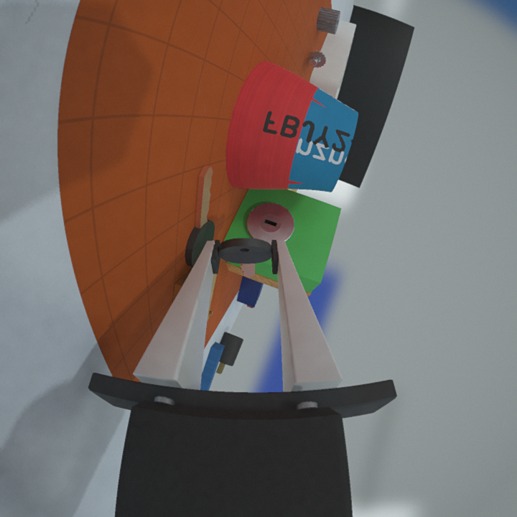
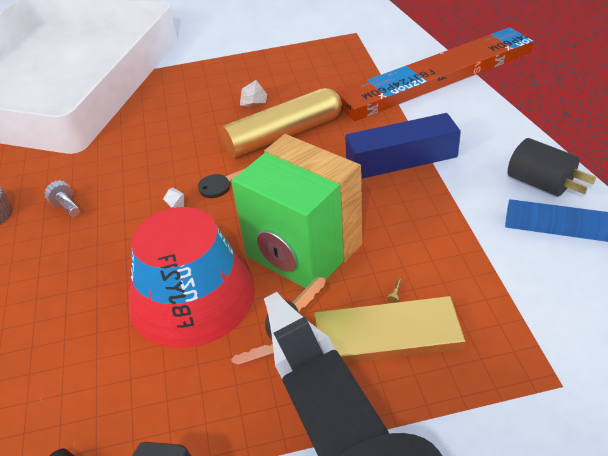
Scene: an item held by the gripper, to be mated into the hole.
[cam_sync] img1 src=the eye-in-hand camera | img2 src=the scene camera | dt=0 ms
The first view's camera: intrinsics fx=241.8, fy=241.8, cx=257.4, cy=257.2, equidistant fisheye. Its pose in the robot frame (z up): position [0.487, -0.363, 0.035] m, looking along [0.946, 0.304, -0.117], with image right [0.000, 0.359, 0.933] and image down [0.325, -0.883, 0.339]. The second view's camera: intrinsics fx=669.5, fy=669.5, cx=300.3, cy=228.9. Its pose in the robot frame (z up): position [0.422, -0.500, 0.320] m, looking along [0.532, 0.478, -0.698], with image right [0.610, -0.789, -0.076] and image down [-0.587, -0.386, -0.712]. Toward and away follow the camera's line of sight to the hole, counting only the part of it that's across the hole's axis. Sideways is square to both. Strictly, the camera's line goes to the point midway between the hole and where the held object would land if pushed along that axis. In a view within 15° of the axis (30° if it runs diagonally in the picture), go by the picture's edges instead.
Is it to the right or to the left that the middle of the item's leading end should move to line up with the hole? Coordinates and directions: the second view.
Left
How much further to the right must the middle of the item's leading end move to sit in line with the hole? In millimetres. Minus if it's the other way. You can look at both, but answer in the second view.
-32.3
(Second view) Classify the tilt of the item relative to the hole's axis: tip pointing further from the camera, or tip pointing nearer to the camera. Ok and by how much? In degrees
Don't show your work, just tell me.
0°
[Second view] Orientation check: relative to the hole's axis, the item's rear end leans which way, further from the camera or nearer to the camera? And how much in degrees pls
0°
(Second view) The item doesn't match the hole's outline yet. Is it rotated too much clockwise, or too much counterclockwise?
It's rotated too much counterclockwise.
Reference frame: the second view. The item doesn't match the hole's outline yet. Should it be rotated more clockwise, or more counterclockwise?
It should be rotated more clockwise.
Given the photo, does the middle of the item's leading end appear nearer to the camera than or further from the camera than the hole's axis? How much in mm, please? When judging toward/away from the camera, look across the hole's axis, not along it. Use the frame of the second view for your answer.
Nearer, 19.8 mm
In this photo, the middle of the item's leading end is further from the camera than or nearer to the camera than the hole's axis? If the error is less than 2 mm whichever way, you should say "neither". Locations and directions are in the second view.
Nearer
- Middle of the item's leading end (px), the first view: (248, 274)
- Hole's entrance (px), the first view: (270, 222)
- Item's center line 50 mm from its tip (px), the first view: (244, 242)
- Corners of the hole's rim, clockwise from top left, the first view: (265, 219), (277, 223), (275, 226), (264, 222)
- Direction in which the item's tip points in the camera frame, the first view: [0.00, 0.33, 0.95]
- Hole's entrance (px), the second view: (275, 252)
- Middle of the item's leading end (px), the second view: (323, 279)
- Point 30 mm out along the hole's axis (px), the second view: (244, 282)
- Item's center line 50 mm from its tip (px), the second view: (270, 335)
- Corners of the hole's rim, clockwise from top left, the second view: (273, 246), (276, 248), (278, 257), (274, 255)
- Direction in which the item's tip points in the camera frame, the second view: [0.61, -0.59, 0.53]
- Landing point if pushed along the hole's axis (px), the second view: (324, 278)
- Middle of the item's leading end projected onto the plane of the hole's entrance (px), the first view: (248, 275)
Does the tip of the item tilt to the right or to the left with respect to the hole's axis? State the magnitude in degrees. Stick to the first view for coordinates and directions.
0°
